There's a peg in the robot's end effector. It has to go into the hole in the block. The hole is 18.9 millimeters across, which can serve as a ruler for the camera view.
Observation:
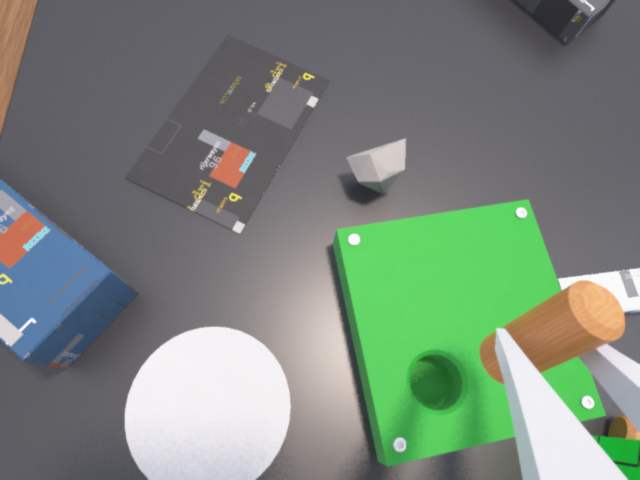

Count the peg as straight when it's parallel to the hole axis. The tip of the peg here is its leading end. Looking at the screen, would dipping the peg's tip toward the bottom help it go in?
No

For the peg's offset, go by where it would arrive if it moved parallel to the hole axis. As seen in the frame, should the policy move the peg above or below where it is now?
Below

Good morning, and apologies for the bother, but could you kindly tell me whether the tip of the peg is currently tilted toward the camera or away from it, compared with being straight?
Toward

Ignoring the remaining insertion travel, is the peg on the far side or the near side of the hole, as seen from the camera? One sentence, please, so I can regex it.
It is on the far side.

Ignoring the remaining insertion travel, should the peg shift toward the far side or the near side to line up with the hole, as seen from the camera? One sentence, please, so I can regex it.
It should shift toward the near side.
